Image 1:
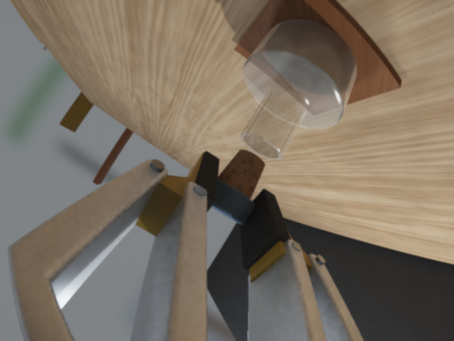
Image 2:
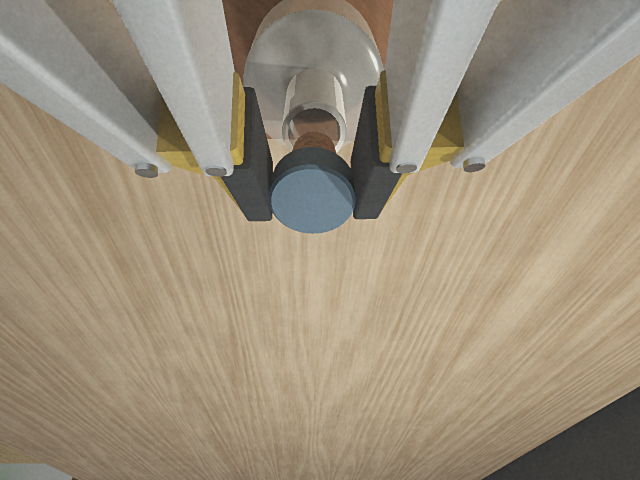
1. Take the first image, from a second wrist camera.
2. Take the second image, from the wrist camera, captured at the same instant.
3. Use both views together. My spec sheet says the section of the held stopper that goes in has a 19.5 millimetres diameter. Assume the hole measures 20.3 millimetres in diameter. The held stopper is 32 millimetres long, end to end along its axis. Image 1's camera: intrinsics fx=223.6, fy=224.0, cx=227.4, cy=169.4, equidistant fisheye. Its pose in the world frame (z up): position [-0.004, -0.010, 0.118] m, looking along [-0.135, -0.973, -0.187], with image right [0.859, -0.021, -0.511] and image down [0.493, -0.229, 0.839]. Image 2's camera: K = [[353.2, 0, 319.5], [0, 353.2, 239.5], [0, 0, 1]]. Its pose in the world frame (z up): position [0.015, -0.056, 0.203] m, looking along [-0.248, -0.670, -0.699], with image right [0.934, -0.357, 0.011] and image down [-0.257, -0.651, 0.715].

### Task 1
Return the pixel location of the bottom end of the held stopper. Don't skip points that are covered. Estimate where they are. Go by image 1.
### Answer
(252, 158)

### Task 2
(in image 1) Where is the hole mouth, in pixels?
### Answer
(260, 147)

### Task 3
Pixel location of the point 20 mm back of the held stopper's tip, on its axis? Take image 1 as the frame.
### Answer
(232, 190)

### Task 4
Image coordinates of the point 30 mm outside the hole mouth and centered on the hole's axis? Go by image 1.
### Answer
(231, 197)

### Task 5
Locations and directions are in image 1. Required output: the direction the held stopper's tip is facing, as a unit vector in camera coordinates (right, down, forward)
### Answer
[0.52, -0.83, 0.22]

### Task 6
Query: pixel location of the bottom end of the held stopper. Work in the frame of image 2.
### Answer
(314, 150)

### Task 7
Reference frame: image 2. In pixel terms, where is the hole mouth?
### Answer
(314, 133)

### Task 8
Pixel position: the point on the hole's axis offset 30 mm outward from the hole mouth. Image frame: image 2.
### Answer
(314, 180)

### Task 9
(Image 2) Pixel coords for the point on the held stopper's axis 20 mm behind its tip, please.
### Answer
(312, 181)

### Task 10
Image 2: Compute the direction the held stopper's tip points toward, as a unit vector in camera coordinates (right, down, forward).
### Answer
[0.01, -0.69, 0.72]

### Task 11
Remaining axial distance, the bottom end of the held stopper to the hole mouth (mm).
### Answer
6.6 mm

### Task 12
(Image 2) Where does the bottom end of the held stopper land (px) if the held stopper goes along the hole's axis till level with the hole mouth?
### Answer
(314, 141)

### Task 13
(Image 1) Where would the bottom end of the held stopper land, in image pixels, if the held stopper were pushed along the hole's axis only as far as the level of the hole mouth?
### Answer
(258, 148)

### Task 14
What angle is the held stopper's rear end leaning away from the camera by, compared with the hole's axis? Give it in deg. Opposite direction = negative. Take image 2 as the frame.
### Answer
-1.6

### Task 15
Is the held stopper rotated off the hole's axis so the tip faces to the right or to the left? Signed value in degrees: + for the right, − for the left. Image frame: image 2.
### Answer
1.3

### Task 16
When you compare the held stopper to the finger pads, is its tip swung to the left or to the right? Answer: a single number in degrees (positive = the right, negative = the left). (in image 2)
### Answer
2.3

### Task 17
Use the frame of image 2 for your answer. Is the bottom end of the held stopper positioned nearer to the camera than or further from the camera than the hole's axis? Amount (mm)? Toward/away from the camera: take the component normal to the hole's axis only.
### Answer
3.6 mm further

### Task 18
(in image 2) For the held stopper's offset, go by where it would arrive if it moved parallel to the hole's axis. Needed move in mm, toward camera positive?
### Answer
3.6 mm

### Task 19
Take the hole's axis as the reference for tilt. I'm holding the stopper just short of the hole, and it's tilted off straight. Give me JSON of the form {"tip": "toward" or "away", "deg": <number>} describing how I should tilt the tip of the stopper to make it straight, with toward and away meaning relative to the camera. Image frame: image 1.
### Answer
{"tip": "toward", "deg": 2.0}

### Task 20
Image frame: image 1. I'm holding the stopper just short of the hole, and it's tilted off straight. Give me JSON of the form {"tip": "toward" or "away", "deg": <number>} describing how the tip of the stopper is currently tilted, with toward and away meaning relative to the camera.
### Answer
{"tip": "away", "deg": 2.0}
